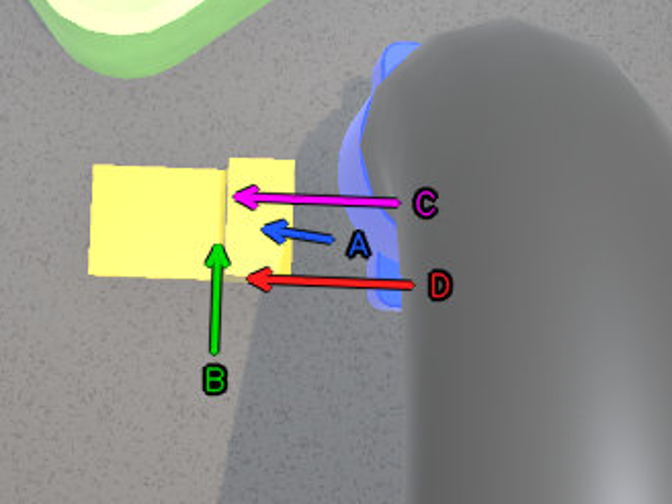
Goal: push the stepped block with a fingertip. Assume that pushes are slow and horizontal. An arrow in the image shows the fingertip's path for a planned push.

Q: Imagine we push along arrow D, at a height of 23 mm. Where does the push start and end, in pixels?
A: From (410, 285) to (251, 278)

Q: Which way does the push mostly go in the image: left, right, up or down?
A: left

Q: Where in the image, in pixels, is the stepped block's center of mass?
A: (220, 223)

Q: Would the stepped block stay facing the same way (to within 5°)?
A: No
